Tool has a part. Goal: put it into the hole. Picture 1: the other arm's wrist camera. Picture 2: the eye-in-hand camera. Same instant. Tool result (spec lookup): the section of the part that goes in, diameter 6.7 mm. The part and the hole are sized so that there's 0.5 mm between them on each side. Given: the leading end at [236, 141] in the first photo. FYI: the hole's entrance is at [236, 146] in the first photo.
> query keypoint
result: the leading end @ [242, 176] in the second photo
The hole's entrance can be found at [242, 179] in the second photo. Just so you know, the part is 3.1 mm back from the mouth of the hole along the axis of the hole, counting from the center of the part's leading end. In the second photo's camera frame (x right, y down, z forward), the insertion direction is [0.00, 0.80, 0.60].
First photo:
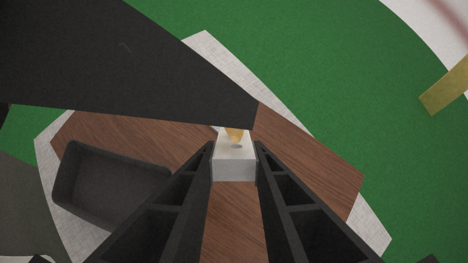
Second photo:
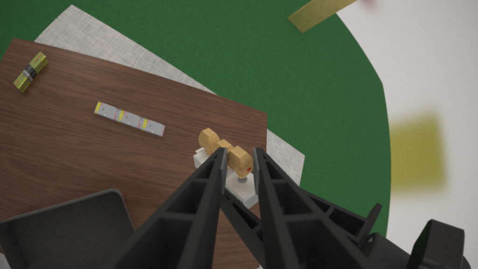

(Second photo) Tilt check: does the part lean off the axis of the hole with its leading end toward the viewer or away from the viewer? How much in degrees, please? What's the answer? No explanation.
Away, 6.4 degrees

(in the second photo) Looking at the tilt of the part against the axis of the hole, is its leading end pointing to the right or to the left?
Right

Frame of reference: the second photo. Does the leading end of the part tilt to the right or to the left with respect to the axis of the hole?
Right

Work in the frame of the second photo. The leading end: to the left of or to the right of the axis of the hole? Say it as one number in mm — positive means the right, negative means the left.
0
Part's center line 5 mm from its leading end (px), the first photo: [235, 133]
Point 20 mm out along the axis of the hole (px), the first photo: [236, 115]
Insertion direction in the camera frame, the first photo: [0.00, 0.96, 0.28]
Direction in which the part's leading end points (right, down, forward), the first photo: [0.15, 0.95, 0.28]
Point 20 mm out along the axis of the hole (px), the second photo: [242, 160]
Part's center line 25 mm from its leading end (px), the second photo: [239, 155]
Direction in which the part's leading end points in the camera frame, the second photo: [0.10, 0.73, 0.68]
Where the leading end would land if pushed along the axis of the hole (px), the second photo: [242, 178]
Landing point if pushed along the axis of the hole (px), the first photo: [236, 146]
